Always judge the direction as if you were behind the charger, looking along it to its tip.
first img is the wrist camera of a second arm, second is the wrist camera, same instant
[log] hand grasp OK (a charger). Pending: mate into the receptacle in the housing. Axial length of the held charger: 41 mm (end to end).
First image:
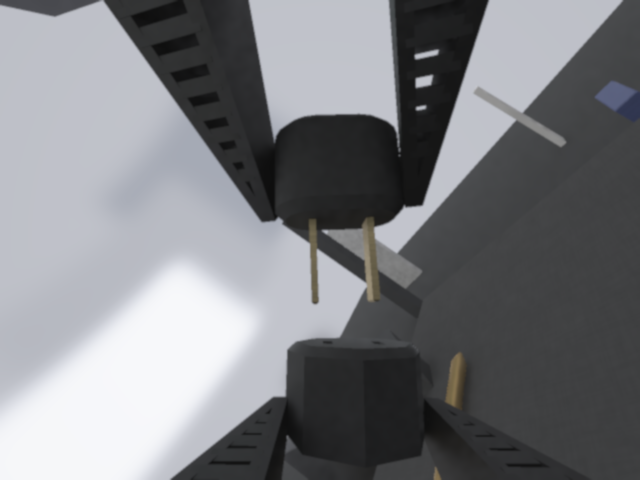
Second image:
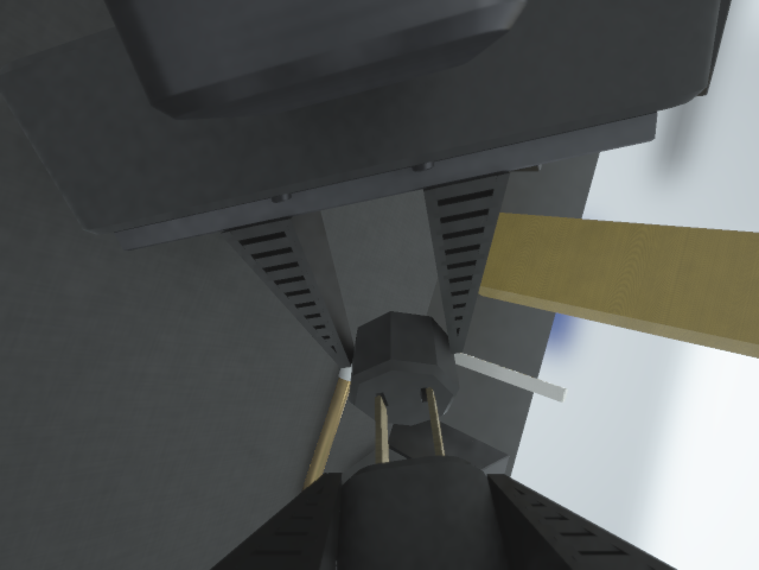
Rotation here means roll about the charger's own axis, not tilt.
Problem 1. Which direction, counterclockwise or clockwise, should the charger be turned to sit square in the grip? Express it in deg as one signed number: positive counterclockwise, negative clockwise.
-16
